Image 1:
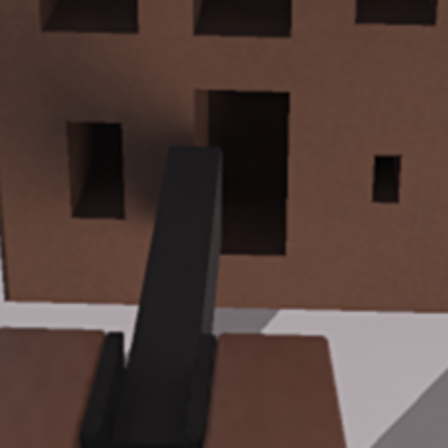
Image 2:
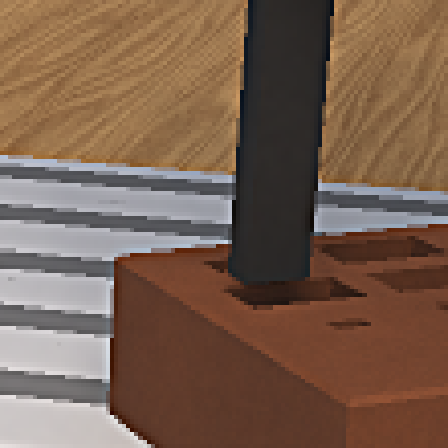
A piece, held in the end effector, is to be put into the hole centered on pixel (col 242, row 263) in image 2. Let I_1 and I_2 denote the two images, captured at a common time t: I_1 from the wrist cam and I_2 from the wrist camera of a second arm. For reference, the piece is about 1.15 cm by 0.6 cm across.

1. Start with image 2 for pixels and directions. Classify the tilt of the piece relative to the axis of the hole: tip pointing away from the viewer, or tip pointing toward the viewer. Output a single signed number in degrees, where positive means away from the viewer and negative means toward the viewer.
1
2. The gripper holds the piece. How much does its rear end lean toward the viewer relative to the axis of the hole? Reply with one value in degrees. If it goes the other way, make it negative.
1
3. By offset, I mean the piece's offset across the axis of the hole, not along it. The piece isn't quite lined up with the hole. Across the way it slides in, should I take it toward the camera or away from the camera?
away
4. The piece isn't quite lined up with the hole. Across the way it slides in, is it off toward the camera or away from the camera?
toward
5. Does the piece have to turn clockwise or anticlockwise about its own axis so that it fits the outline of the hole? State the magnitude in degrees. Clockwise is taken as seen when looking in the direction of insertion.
0°
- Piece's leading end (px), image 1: (195, 193)
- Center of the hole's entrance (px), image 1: (96, 171)
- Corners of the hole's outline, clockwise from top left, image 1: (65, 121), (122, 122), (125, 219), (71, 218)
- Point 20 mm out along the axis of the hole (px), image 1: (72, 236)
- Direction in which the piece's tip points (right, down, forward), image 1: [0.00, -0.52, 0.86]
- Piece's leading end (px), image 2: (268, 275)
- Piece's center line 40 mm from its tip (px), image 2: (289, 20)
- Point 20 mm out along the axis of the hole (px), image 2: (251, 142)
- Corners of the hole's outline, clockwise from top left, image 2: (201, 261), (265, 255), (284, 265), (219, 272)
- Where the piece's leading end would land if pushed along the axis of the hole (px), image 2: (267, 284)
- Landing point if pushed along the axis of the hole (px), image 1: (196, 189)
